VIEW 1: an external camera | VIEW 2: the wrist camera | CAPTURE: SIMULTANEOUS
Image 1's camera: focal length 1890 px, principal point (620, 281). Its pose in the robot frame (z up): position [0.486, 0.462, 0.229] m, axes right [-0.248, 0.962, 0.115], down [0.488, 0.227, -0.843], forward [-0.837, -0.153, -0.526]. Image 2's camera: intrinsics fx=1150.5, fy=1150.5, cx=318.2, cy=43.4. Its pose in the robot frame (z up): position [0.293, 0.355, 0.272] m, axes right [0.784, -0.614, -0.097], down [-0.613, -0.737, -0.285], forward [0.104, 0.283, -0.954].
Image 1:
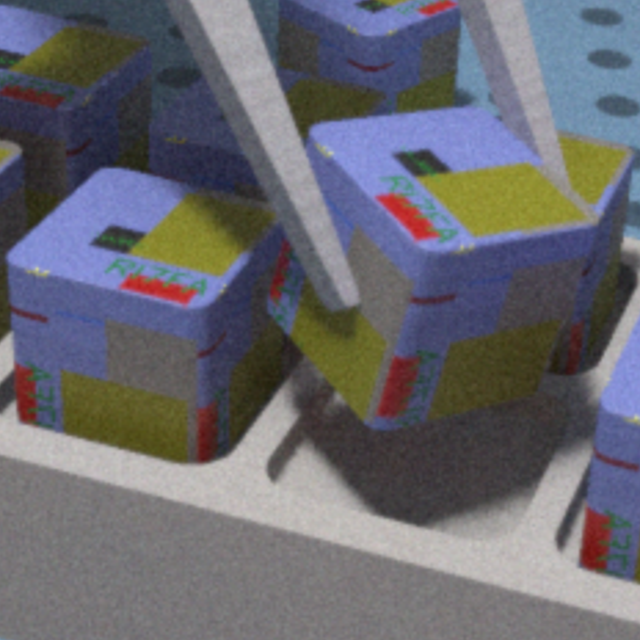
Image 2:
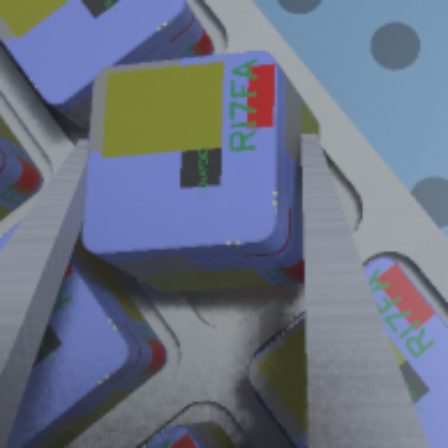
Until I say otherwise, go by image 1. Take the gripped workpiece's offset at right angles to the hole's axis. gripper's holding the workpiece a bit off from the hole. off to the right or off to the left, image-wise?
to the left
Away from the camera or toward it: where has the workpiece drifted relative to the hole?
Away from it
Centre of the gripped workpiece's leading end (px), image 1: (404, 347)
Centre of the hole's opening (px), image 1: (423, 440)
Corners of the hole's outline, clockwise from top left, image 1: (350, 344), (580, 401), (507, 550), (250, 483)
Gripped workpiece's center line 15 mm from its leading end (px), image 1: (431, 256)
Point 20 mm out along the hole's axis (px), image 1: (432, 319)
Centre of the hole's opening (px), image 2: (237, 200)
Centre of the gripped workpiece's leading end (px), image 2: (237, 201)
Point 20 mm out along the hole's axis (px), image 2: (217, 180)
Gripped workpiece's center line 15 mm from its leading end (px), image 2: (208, 175)
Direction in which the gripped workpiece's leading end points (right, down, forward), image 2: [0.23, 0.39, 0.89]
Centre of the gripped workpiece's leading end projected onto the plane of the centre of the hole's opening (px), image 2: (250, 214)
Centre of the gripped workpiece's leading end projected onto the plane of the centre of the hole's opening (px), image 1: (398, 435)
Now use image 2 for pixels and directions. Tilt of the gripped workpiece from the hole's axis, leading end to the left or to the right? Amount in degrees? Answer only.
7.9° right
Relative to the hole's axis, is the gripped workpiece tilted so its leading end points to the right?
Yes
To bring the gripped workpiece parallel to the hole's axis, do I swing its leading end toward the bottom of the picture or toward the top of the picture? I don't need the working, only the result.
Up
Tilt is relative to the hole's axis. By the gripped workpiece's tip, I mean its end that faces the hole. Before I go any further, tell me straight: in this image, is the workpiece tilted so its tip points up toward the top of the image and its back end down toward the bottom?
No
